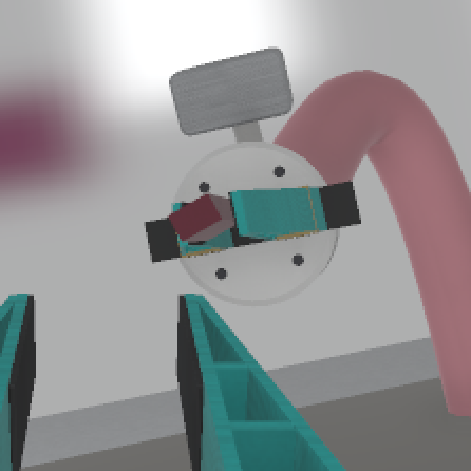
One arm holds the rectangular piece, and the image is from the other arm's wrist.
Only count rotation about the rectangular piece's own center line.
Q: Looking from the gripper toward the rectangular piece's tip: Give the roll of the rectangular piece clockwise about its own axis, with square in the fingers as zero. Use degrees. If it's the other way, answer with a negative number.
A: 18
